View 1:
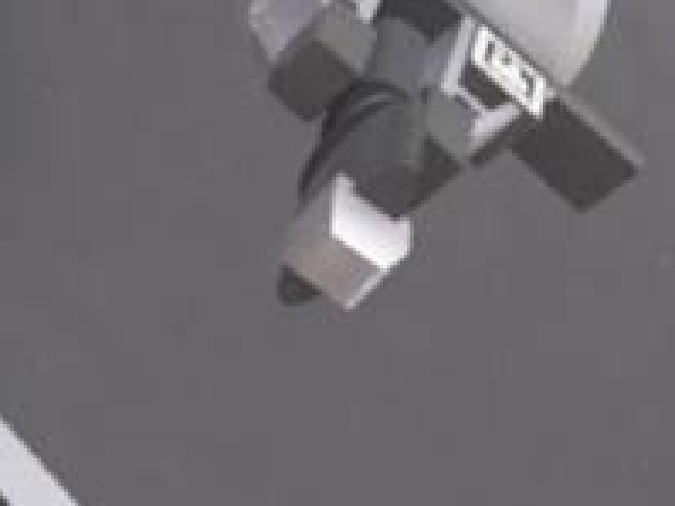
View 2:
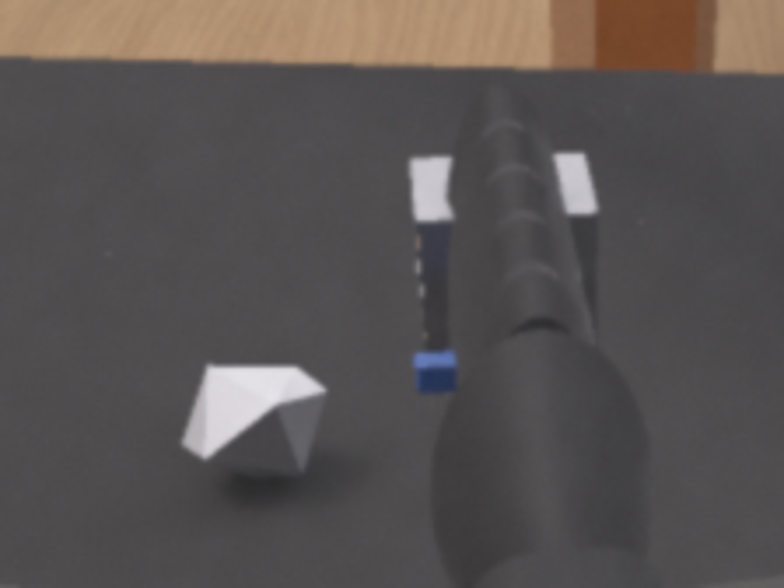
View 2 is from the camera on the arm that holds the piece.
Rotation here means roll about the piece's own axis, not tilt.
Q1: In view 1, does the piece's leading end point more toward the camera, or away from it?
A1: toward
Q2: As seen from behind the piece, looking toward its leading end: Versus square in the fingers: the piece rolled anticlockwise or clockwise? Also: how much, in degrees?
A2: clockwise, 6°
